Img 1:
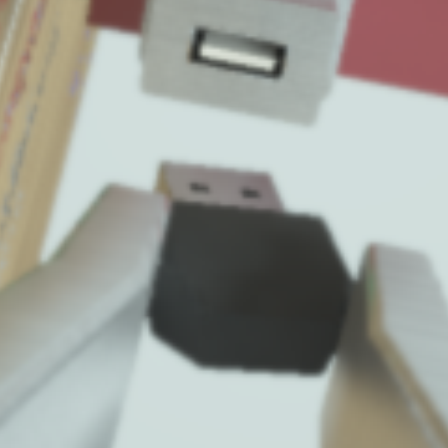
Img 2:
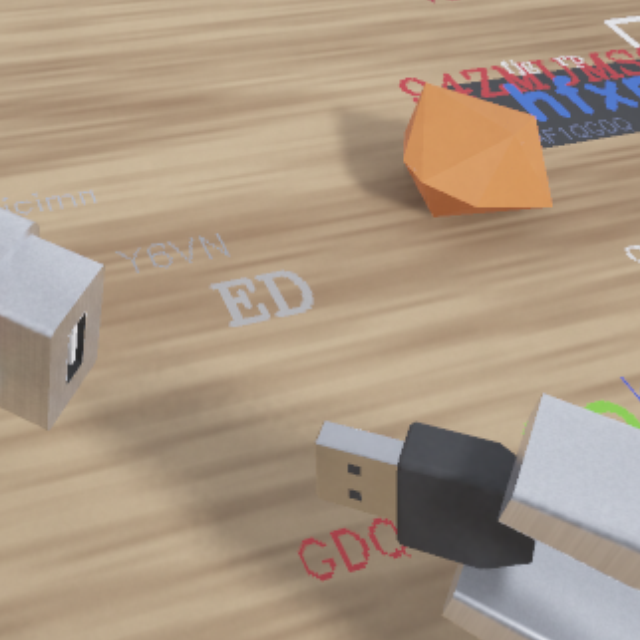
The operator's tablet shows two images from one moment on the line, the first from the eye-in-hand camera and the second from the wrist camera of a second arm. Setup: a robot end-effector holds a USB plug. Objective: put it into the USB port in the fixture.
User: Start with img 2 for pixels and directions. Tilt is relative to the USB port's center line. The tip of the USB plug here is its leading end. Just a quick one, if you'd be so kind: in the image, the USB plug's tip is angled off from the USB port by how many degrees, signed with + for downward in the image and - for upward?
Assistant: +9°
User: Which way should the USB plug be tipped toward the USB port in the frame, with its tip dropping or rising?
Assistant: rising
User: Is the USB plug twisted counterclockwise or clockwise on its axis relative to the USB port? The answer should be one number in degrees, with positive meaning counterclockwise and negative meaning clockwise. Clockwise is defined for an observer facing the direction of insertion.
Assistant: -2
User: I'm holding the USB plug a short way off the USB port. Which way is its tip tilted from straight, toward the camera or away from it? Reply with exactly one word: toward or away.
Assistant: away
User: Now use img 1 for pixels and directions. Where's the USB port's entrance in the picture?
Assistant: (238, 53)
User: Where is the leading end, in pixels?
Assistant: (211, 184)
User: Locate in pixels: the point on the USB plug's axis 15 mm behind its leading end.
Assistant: (236, 257)
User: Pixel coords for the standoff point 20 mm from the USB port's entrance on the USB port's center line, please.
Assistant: (225, 110)
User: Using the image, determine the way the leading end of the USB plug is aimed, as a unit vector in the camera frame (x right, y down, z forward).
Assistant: [-0.23, -0.35, 0.91]
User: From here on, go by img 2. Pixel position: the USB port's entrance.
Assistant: (76, 348)
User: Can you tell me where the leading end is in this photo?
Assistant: (320, 459)
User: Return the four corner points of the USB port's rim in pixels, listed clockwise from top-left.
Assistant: (86, 311), (82, 362), (66, 385), (69, 333)
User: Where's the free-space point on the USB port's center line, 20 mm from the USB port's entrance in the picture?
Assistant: (192, 401)
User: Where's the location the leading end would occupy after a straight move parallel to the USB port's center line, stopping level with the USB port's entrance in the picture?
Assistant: (76, 348)
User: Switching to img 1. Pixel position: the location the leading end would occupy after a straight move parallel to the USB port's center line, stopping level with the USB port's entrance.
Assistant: (239, 53)
